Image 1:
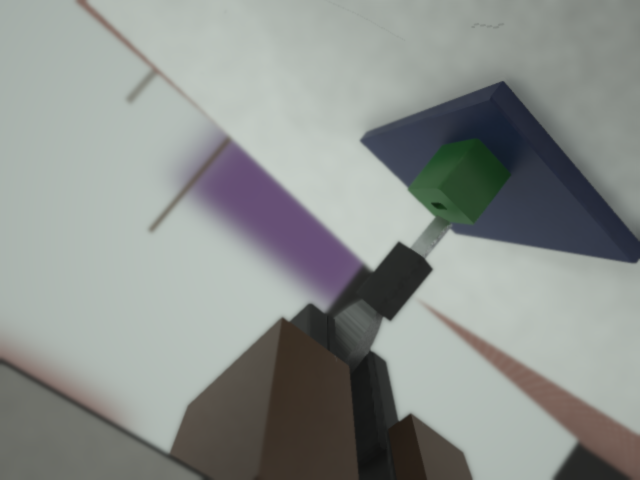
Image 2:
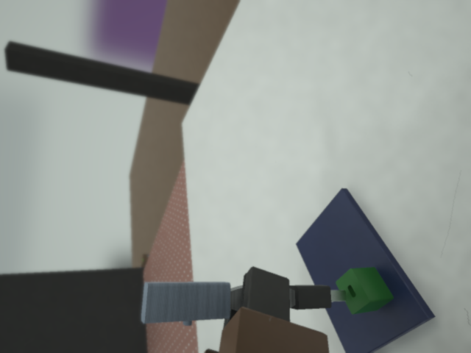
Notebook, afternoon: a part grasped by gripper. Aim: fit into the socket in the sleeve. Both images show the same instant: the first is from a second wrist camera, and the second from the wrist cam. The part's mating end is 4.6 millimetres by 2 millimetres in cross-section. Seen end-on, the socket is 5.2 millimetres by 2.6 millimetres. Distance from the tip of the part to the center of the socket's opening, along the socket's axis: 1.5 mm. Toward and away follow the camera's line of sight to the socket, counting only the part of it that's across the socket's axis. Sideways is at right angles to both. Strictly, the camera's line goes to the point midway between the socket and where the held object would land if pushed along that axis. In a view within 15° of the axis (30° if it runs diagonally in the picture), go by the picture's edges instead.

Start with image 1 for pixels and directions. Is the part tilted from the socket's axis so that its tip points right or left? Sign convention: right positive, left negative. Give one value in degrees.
1.6

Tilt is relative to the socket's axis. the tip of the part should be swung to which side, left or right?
left

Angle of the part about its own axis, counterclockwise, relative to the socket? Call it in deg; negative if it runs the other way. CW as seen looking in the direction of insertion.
-31.4

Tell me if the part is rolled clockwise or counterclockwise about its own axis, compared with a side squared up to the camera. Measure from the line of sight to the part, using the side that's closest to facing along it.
counterclockwise

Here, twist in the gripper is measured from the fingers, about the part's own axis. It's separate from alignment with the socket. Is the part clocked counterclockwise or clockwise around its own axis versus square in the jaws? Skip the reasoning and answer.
clockwise

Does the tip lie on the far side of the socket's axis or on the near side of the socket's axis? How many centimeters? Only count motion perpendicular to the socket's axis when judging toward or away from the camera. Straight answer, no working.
far side, 0.15 cm

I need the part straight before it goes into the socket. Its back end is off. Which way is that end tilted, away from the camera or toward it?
Away from the camera.
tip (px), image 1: (444, 220)
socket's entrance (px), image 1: (438, 206)
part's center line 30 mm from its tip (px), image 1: (365, 316)
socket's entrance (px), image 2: (351, 291)
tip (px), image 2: (344, 295)
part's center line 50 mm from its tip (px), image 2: (242, 298)
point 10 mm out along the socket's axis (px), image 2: (334, 293)
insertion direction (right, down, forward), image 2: [0.89, 0.09, 0.44]
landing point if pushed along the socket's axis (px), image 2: (347, 295)
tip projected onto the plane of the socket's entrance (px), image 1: (448, 215)

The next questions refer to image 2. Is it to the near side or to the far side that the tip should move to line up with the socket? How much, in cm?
near side, 0.32 cm

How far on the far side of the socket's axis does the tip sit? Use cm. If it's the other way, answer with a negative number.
0.32
